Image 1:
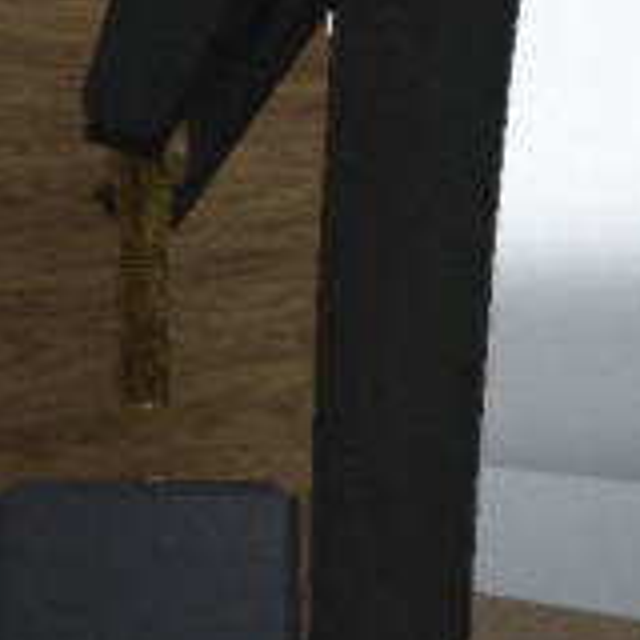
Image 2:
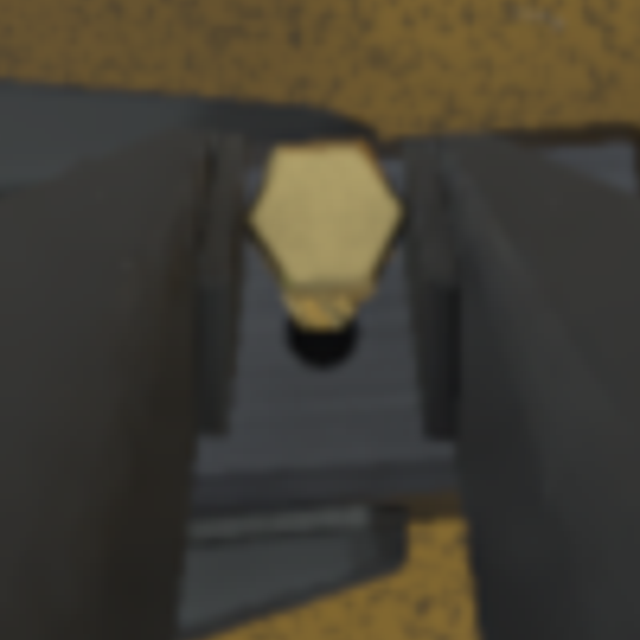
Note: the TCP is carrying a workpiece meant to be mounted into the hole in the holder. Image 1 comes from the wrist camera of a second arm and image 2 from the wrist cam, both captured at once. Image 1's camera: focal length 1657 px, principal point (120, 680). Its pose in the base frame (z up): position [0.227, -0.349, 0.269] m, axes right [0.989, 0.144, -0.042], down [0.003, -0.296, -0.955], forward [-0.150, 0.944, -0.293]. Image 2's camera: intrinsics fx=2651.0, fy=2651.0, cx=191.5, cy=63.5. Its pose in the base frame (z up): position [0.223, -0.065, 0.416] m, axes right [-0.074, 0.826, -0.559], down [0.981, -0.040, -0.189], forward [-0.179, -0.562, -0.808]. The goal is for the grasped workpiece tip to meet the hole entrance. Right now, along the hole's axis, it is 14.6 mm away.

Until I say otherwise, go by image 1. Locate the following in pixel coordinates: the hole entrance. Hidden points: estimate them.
(157, 546)
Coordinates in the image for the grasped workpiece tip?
(144, 418)
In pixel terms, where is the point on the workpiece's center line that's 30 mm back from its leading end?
(143, 170)
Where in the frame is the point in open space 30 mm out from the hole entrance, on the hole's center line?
(156, 287)
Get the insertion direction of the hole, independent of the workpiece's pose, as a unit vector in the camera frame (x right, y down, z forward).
[0.00, 0.97, -0.25]
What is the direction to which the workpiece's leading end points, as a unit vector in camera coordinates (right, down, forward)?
[0.00, 0.97, -0.25]
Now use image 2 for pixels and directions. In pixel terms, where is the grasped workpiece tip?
(323, 290)
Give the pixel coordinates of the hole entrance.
(322, 332)
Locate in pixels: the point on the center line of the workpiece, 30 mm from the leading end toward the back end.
(325, 228)
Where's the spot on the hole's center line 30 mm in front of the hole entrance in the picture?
(323, 280)
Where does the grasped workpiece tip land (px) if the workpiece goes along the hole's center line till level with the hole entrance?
(322, 314)
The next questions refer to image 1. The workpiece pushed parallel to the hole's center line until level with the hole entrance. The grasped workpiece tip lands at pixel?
(144, 546)
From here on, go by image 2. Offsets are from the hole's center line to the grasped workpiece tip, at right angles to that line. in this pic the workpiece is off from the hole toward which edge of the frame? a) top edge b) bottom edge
a
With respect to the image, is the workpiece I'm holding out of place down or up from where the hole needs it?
up
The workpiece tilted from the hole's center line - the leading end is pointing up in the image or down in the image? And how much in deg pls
0.0°
